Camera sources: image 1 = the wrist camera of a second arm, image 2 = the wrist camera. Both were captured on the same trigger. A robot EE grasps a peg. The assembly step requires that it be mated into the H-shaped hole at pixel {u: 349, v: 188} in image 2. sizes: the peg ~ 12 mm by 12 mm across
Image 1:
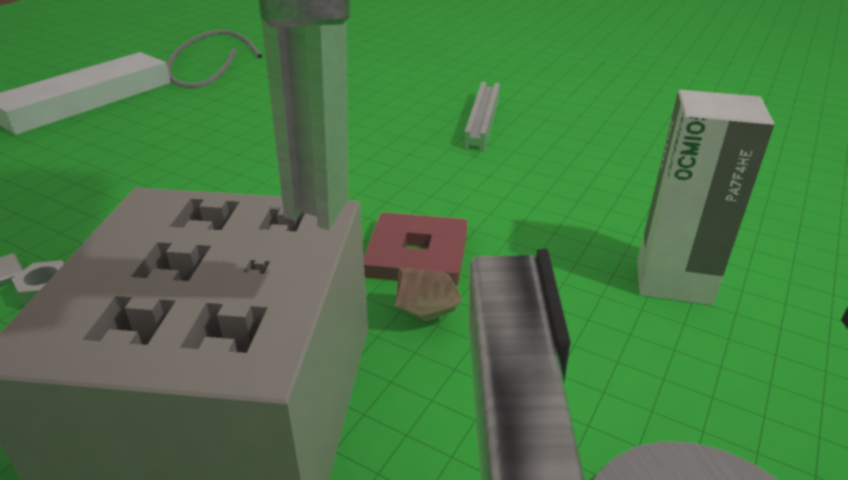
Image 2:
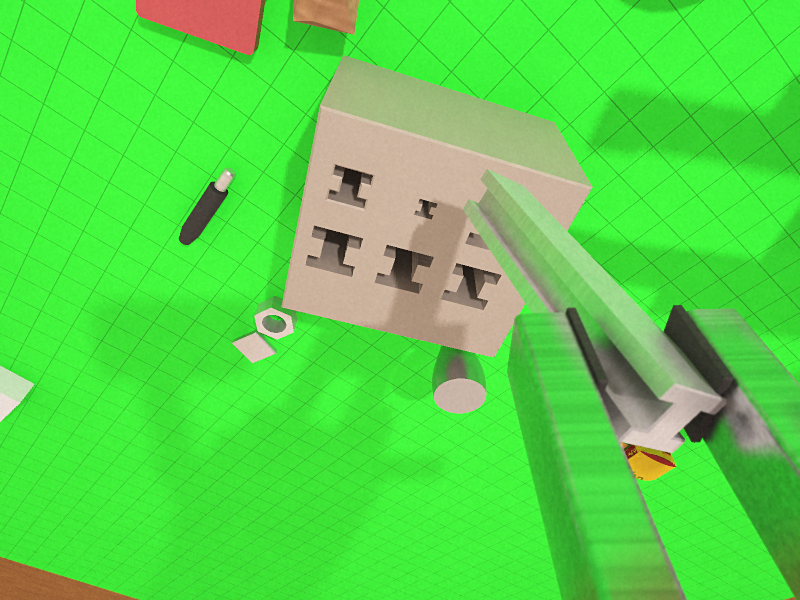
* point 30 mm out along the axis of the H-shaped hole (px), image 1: [269, 134]

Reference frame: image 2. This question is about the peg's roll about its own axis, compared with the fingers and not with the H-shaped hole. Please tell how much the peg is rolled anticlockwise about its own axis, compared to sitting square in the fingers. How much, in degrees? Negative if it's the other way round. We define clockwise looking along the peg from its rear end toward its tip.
-29
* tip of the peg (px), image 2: [492, 197]
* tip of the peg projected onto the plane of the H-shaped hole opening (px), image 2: [482, 153]

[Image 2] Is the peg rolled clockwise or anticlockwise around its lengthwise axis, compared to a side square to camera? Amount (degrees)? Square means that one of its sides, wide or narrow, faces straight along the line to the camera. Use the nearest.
23 deg anticlockwise
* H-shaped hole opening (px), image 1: [282, 218]
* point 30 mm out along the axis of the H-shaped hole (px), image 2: [338, 237]

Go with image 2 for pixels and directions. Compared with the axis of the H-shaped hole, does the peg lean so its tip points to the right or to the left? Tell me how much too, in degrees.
13 deg left

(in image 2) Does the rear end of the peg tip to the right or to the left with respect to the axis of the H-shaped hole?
right

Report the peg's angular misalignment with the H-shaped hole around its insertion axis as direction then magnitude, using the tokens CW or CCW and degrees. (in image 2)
CW 11
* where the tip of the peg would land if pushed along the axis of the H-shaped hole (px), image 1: [326, 295]
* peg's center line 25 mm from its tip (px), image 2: [530, 244]

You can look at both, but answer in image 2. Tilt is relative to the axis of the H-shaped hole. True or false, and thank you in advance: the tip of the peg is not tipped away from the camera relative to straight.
False

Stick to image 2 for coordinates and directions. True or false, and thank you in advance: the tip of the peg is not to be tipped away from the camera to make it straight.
True
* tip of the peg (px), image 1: [316, 208]

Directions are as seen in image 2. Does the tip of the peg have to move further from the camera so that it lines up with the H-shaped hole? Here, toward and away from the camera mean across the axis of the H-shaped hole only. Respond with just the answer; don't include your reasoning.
yes

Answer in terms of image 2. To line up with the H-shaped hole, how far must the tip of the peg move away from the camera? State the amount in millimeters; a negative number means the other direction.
12.0

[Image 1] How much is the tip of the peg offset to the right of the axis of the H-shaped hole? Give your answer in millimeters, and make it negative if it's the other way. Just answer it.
9.9

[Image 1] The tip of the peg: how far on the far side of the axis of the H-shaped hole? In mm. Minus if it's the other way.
-41.9

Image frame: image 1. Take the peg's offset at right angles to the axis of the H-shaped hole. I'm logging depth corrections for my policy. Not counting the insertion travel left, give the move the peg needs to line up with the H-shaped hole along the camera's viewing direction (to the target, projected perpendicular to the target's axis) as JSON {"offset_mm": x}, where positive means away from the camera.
{"offset_mm": 41.9}

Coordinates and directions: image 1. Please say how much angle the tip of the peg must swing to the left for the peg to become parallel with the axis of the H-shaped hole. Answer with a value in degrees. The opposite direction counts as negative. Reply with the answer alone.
-1
